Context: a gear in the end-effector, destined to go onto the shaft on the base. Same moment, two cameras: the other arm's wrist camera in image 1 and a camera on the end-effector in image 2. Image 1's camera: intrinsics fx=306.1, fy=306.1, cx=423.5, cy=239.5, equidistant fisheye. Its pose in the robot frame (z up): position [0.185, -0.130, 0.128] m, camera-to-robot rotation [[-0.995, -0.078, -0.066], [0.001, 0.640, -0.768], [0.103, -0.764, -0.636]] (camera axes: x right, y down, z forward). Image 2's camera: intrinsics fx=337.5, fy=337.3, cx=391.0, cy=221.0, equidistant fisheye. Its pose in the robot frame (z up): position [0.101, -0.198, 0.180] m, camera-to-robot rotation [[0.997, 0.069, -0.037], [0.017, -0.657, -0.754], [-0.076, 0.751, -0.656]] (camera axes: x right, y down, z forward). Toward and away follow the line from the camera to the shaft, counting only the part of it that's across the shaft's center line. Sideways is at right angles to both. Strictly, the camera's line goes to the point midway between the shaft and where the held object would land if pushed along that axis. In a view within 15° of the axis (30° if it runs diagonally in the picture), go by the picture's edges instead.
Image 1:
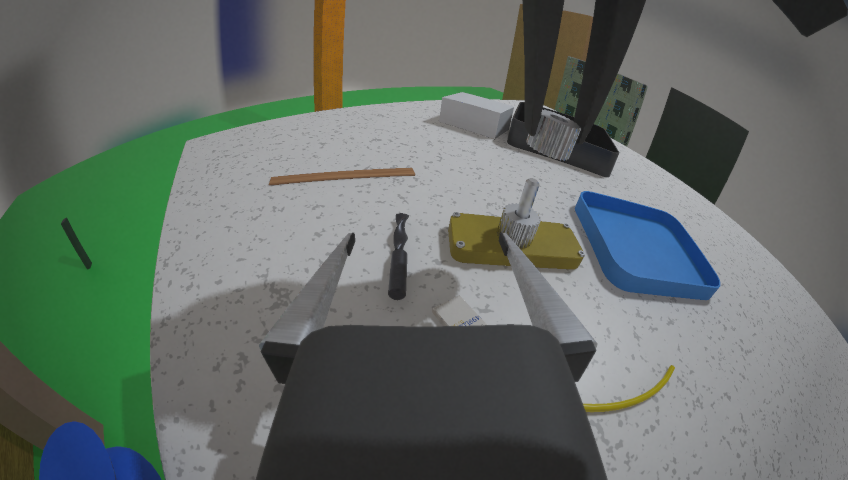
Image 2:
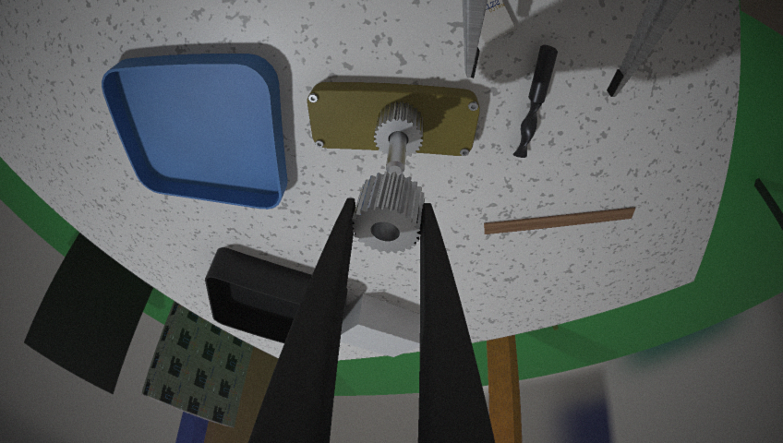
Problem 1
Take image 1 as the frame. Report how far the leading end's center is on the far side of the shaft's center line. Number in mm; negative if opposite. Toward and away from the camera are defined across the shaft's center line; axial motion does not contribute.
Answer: -7.7
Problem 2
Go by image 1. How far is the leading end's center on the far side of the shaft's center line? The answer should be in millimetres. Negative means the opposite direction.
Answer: -7.7
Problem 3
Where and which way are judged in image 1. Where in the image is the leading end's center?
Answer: x=547, y=149
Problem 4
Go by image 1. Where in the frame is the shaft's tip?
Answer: x=533, y=180
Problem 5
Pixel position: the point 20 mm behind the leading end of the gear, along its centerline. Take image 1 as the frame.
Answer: x=557, y=122
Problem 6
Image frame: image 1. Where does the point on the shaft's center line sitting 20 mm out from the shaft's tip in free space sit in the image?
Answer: x=541, y=156
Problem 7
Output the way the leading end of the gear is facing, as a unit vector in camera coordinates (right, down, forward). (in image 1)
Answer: [-0.17, 0.75, 0.64]
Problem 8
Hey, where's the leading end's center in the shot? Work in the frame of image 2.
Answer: x=392, y=196
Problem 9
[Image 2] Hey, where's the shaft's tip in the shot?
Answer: x=395, y=170
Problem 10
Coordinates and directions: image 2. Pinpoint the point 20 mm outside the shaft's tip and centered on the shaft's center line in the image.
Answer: x=392, y=194
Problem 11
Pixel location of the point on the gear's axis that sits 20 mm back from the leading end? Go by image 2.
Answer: x=386, y=226
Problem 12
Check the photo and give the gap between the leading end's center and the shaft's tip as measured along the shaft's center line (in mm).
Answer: 29.3 mm
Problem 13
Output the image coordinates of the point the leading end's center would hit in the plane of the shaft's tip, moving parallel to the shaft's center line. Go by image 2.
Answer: x=396, y=159
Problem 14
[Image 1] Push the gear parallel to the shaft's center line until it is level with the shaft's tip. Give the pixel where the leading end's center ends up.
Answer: x=536, y=185
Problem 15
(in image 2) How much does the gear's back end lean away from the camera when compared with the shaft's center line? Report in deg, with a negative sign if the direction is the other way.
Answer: -1
